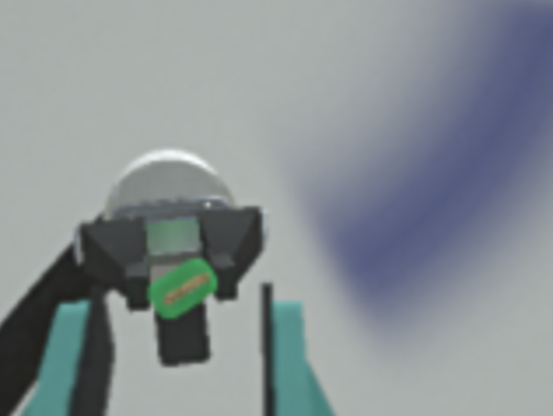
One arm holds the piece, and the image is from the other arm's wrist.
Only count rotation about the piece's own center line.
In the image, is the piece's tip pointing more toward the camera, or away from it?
Toward
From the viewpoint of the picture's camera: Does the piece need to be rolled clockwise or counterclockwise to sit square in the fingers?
Clockwise
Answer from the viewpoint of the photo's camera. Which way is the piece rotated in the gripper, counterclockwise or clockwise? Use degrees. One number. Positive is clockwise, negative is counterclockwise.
-26
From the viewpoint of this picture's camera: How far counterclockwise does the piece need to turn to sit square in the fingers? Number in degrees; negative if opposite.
-26
